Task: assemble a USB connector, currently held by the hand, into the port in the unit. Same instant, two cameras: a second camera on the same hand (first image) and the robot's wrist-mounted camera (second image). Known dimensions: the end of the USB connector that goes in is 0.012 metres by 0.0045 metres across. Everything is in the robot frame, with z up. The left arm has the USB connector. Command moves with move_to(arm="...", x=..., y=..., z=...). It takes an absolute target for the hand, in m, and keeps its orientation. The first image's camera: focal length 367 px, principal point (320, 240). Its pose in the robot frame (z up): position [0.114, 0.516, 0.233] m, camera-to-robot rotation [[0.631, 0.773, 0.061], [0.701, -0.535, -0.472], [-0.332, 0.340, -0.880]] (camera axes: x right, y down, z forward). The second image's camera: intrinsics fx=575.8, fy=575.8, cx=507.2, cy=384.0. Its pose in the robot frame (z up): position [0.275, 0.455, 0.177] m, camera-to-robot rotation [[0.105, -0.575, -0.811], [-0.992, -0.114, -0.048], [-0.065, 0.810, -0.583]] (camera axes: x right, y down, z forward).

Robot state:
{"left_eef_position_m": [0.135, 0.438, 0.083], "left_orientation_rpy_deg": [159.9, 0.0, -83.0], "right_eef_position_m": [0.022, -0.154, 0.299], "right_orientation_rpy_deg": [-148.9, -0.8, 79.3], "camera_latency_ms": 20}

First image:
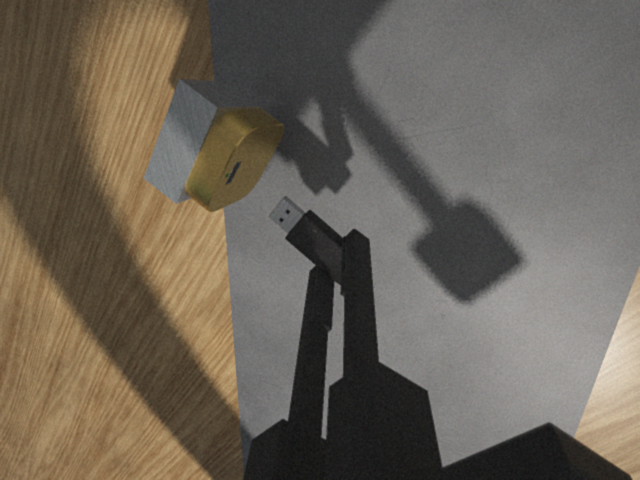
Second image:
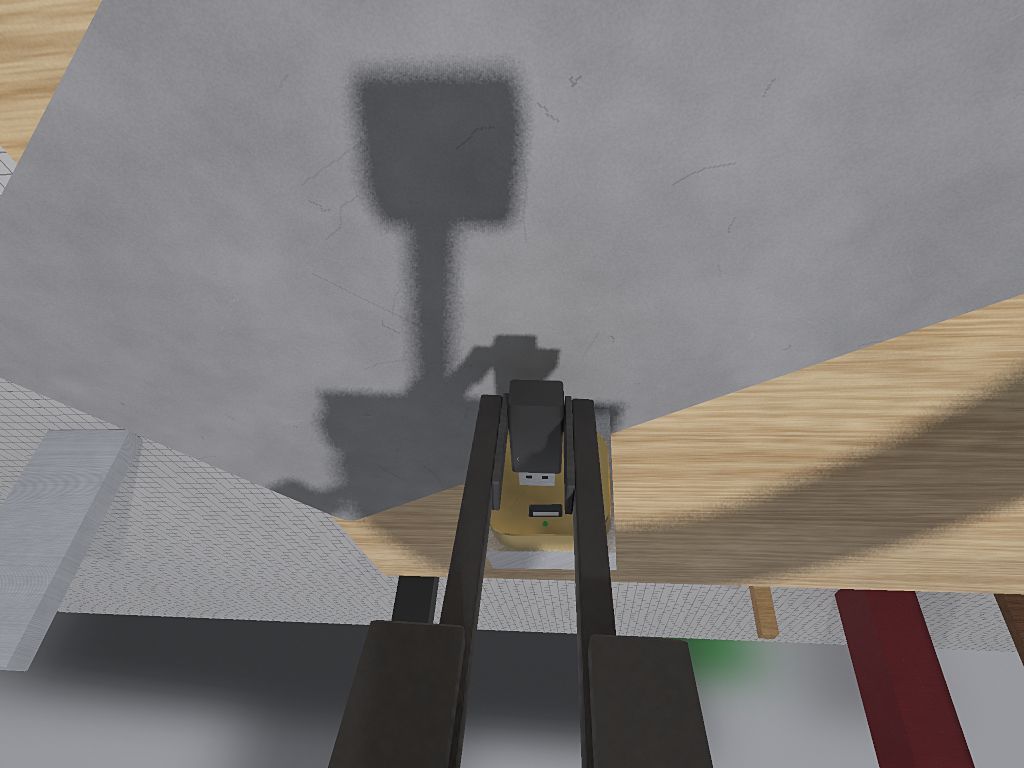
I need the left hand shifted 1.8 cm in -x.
move_to(arm="left", x=0.117, y=0.438, z=0.083)
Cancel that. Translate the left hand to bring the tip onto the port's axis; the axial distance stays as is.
move_to(arm="left", x=0.135, y=0.438, z=0.083)
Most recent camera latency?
20 ms
